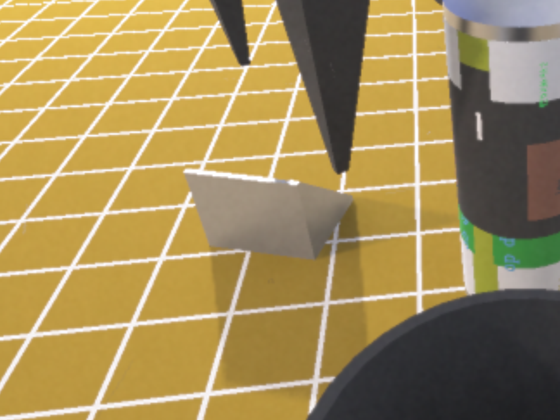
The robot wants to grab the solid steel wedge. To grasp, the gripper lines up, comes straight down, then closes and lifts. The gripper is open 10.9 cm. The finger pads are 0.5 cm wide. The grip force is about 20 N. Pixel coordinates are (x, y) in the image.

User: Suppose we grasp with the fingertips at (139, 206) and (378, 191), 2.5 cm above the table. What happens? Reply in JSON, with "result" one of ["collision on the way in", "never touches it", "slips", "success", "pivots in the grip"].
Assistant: {"result": "success"}
